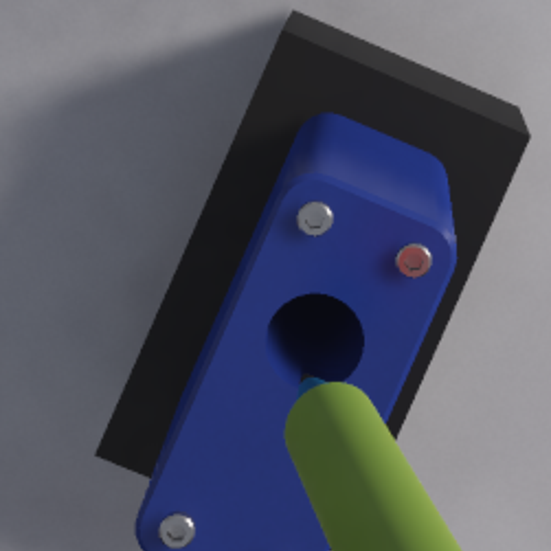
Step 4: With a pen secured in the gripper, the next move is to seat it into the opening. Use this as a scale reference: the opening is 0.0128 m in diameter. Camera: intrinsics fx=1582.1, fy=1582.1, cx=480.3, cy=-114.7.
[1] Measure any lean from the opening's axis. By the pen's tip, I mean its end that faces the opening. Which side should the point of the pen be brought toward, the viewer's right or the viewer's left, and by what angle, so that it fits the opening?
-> The viewer's right, 13°

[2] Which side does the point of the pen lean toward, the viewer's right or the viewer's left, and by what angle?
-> The viewer's left, 13°

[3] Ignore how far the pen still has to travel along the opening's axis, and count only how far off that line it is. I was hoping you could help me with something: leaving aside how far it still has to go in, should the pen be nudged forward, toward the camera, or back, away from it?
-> forward

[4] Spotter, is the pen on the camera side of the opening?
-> No

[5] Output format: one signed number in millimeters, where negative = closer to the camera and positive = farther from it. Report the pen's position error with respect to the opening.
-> 1.4
